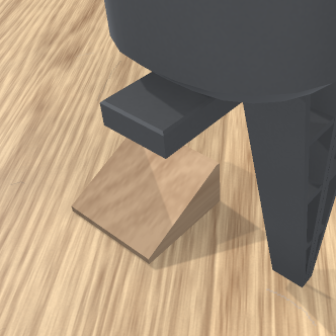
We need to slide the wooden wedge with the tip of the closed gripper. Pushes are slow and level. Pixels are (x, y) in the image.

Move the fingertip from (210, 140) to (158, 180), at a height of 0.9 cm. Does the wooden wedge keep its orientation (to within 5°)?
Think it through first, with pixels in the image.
In the image, it goes mostly left.
The center of mass is at (154, 185).
The push's line passes through the center of mass.
Pushing left, through the center of mass, slides it with almost no turn.
Answer: Yes.
